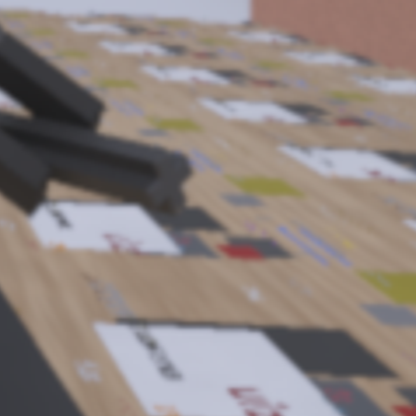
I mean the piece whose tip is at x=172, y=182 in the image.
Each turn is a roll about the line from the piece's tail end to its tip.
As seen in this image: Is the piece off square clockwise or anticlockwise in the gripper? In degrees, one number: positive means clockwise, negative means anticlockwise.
15
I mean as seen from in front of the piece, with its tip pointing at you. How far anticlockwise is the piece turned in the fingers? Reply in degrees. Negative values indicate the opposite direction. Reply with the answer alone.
-15
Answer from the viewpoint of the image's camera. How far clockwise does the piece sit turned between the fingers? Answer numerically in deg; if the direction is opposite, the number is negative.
15
